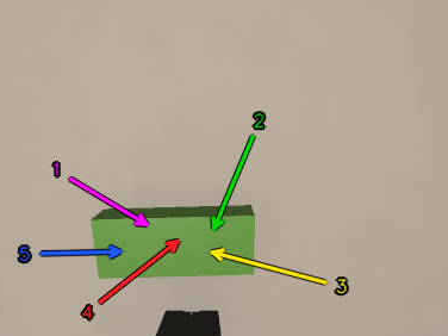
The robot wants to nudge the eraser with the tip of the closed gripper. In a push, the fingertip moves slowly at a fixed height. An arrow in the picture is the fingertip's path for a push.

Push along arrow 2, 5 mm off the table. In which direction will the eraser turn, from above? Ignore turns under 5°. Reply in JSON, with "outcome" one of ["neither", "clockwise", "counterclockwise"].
{"outcome": "clockwise"}
